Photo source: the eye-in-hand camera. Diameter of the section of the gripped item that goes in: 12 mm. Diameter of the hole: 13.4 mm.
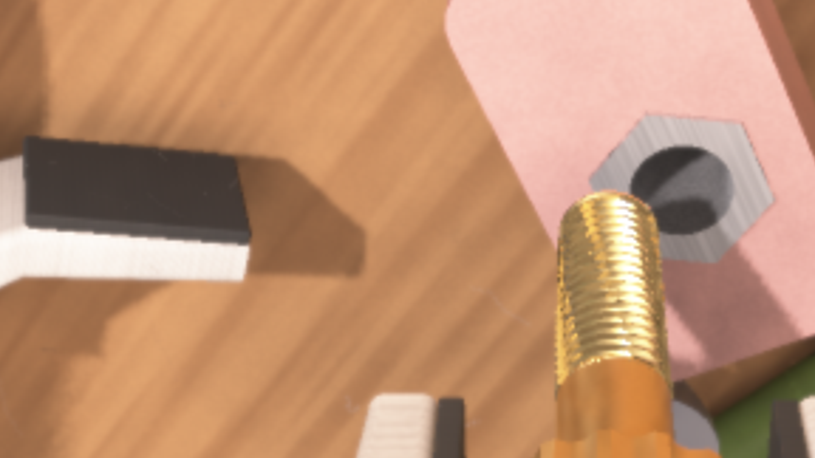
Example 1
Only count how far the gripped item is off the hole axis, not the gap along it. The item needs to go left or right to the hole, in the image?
Right
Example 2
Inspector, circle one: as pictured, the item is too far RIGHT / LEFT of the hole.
Left
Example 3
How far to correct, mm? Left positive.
-9.3 mm
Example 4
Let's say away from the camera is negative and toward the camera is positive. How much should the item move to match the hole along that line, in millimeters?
-7.8 mm
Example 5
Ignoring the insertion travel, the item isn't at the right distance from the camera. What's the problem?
It's too close to the camera.
